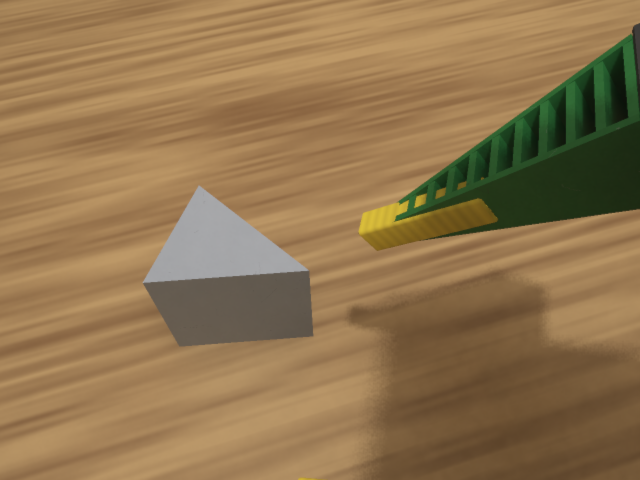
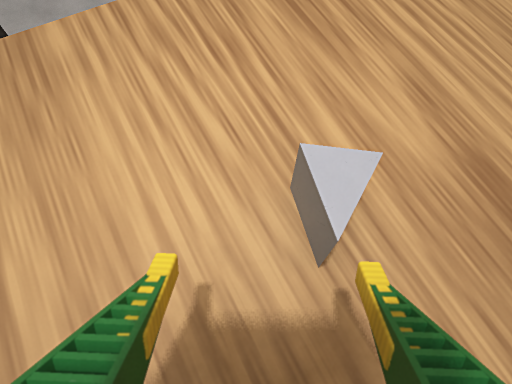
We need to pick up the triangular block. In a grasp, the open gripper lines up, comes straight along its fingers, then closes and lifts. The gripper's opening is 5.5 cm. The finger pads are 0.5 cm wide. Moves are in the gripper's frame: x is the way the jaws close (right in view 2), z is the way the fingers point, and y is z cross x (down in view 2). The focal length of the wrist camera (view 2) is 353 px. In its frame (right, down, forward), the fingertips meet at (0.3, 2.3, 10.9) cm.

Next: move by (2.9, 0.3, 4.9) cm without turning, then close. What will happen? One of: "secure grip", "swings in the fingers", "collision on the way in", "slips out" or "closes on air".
secure grip
